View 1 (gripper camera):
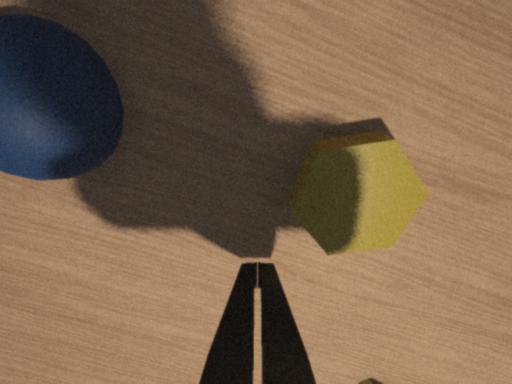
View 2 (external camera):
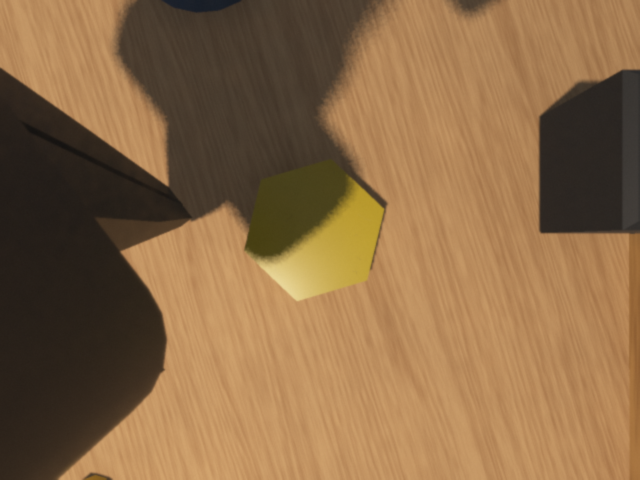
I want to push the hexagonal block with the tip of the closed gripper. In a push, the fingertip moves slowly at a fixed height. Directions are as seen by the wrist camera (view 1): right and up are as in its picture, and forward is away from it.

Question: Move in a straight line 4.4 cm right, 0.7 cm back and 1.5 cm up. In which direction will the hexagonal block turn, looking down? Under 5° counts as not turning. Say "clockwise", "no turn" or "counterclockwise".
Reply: counterclockwise

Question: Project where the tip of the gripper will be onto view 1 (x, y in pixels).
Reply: [341, 241]

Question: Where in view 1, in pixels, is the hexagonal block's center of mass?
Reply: [353, 194]

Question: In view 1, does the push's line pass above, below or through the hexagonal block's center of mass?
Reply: Below it
